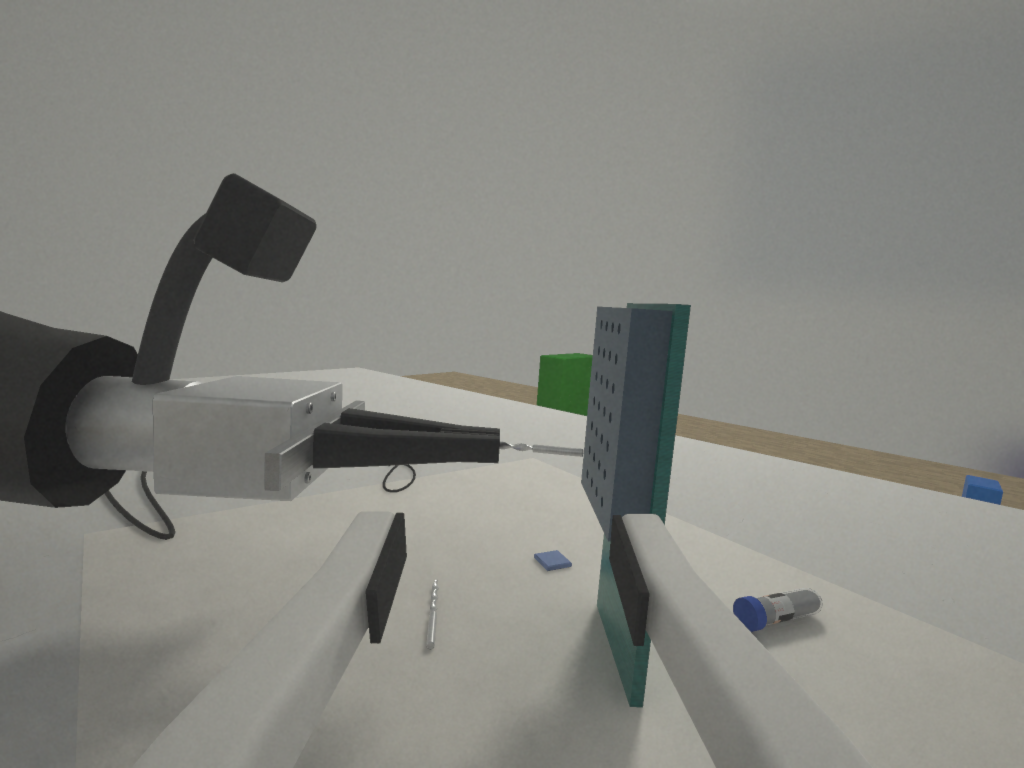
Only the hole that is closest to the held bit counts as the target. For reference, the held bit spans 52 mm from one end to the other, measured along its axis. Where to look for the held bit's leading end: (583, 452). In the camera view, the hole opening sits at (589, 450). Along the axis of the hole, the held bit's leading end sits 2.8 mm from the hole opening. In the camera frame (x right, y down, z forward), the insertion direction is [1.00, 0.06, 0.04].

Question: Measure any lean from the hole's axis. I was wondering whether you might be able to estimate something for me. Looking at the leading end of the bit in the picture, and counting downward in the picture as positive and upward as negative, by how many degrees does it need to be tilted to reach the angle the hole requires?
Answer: -2.0°
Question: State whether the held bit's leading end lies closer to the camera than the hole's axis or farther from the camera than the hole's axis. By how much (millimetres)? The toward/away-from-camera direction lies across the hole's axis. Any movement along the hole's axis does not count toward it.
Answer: Unclear from this view: somewhere between 4.0 mm closer and 7.0 mm farther. I'd look again from closer, or from another side.
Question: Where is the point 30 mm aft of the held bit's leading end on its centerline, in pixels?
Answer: (518, 446)
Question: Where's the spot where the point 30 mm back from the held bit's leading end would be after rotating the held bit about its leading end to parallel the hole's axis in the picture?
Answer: (518, 449)
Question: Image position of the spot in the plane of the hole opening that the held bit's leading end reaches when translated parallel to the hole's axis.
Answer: (589, 453)
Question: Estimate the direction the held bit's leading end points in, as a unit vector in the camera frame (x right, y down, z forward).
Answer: [0.99, 0.08, -0.14]
